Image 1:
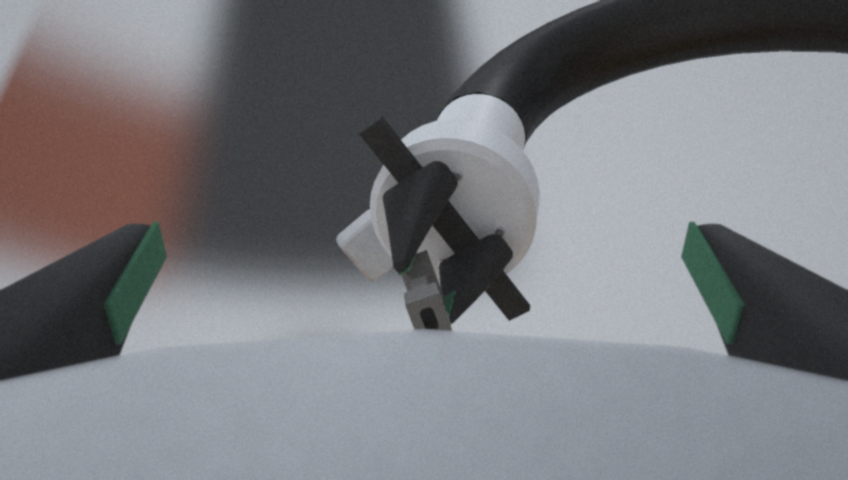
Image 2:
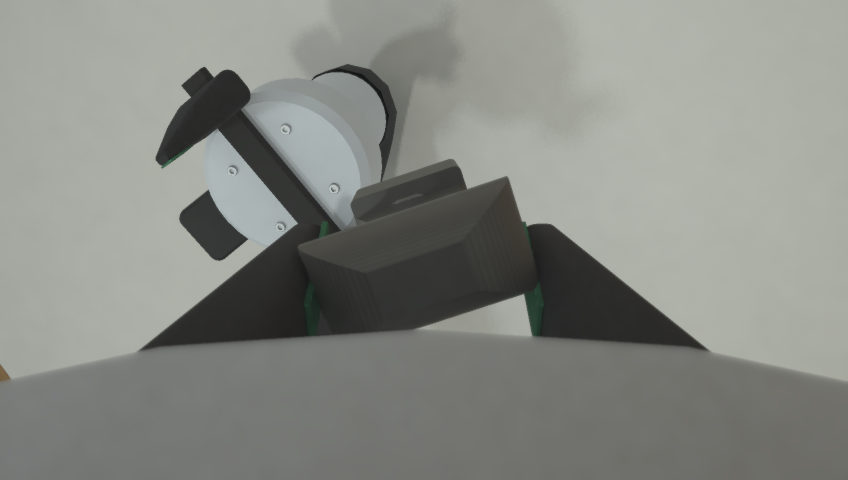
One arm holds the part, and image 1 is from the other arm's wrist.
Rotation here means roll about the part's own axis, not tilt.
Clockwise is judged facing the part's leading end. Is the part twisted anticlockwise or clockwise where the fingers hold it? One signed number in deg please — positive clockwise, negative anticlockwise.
18
